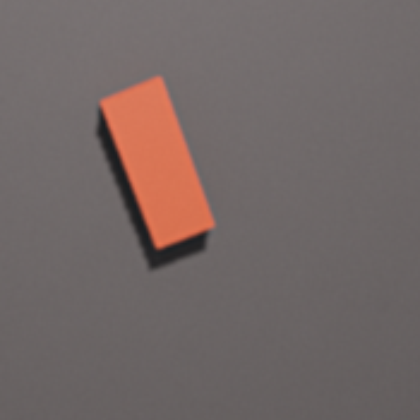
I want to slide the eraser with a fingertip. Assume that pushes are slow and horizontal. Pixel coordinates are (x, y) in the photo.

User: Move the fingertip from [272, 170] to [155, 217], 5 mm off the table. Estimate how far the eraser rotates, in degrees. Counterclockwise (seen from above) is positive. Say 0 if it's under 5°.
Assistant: -51
